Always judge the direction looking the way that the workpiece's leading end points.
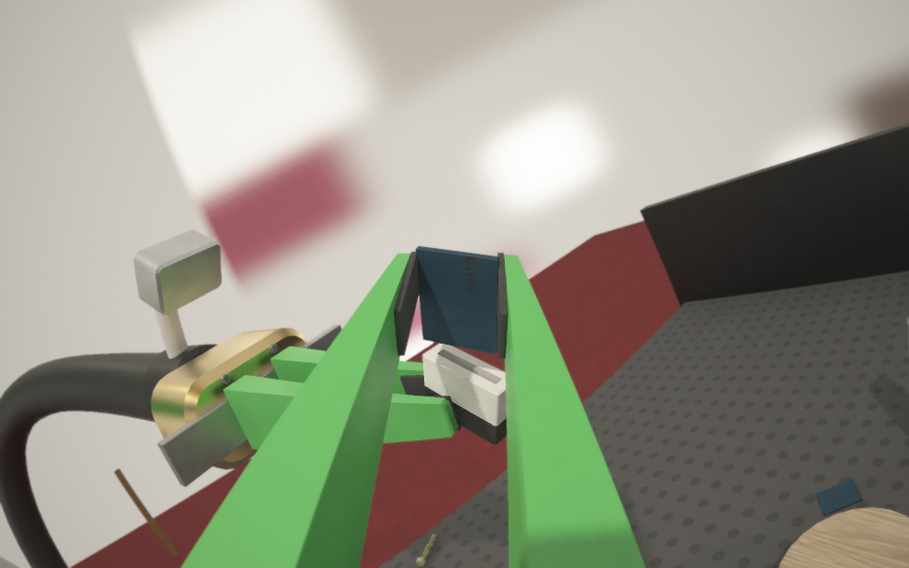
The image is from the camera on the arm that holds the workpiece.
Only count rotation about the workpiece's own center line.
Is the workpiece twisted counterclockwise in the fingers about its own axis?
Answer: no

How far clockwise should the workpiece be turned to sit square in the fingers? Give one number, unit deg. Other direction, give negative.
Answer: -17.3
